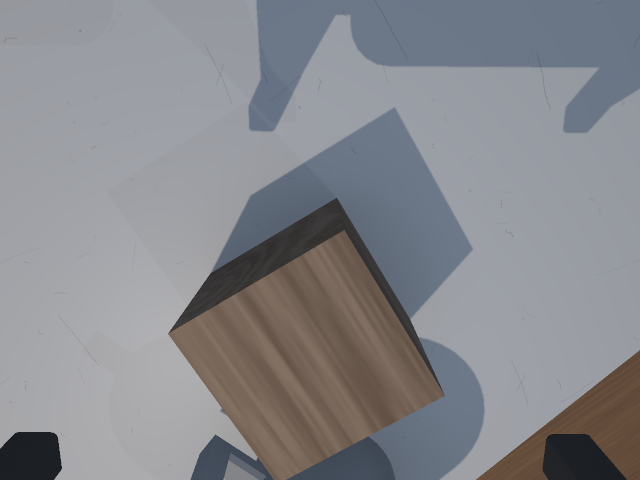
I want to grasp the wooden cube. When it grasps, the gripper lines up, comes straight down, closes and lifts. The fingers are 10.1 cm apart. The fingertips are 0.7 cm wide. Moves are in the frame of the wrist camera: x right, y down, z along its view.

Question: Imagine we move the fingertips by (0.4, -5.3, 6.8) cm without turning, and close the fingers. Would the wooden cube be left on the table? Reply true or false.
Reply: true

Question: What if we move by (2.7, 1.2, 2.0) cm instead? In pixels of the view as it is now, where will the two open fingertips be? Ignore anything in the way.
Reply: (210, 466) and (615, 467)

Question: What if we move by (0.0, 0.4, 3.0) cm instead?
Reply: (117, 420) and (494, 421)

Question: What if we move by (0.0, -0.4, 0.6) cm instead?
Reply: (75, 420) and (533, 422)

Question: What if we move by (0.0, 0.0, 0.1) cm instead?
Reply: (62, 450) and (542, 451)

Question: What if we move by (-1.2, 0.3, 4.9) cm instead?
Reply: (104, 394) and (432, 396)

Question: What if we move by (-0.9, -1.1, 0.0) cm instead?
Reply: (17, 396) and (499, 398)
